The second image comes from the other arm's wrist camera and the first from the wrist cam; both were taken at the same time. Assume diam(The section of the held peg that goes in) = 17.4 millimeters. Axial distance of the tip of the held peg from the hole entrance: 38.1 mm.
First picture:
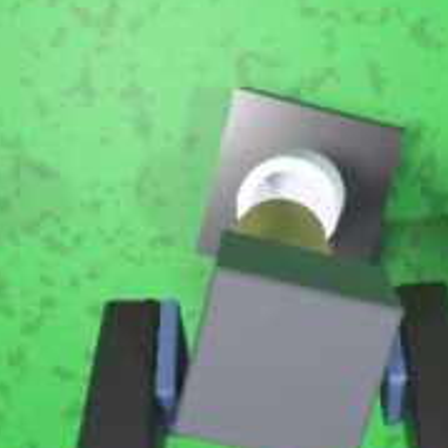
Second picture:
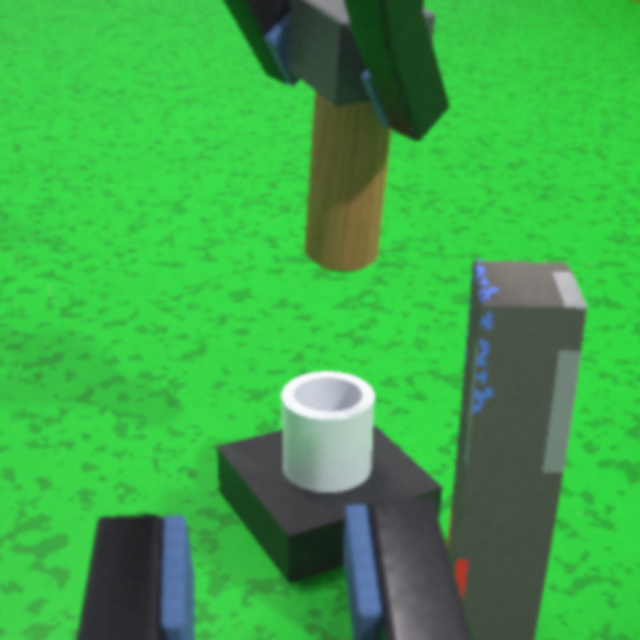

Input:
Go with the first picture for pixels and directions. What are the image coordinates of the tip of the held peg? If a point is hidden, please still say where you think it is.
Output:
(279, 242)

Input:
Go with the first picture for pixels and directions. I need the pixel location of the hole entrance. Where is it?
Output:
(287, 208)

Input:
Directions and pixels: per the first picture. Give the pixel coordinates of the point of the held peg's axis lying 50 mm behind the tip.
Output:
(284, 339)

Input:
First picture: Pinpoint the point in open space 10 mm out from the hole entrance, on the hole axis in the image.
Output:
(281, 216)

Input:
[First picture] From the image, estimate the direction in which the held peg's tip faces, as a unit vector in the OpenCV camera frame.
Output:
[-0.04, -0.07, 1.00]

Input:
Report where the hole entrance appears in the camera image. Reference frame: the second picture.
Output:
(328, 393)

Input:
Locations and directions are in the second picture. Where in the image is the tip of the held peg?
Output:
(340, 257)

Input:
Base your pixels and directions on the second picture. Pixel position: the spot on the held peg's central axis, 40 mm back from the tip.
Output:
(354, 98)

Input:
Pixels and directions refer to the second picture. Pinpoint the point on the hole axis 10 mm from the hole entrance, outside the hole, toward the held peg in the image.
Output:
(328, 359)

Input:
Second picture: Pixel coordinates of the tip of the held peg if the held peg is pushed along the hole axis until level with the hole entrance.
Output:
(337, 398)

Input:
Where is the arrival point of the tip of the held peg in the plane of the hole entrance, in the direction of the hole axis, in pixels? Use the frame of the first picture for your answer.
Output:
(301, 208)

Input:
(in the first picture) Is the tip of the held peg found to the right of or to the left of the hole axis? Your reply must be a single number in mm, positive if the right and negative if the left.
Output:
3.3

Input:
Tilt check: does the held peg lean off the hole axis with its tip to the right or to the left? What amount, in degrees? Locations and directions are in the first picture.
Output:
Left, 8.2°

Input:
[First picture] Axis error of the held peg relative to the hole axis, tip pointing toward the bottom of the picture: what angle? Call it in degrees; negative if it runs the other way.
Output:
-3.0

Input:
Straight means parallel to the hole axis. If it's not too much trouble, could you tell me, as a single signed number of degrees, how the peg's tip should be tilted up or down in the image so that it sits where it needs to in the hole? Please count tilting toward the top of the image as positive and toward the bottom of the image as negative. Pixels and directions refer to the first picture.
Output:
-3.0°

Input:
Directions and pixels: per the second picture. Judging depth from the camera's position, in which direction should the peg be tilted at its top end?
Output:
Away from the camera's position

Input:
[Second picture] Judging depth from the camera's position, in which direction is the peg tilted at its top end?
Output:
Toward the camera's position

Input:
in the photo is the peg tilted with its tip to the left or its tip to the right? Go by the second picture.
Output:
left
